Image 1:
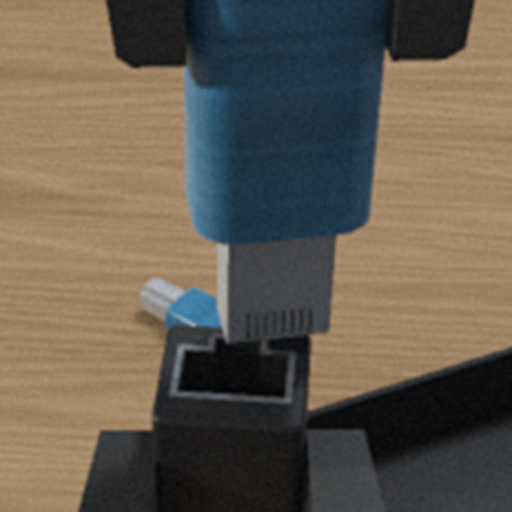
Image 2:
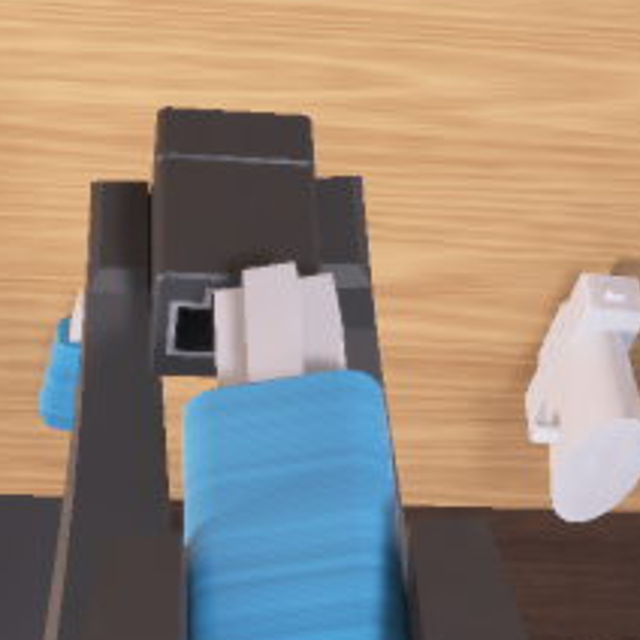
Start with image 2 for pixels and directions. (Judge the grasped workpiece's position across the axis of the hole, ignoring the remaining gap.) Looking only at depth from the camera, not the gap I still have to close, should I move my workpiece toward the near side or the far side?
Toward the far side.

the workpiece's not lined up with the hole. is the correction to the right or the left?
to the left

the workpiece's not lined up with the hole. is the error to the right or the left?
to the right

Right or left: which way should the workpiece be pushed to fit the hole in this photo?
It should be pushed to the left.

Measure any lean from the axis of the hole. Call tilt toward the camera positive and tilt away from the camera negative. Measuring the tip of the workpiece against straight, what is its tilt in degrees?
-3°

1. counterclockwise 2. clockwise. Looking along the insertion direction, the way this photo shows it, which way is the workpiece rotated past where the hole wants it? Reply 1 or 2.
1

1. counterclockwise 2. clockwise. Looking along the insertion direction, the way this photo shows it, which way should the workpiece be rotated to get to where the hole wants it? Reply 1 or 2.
2
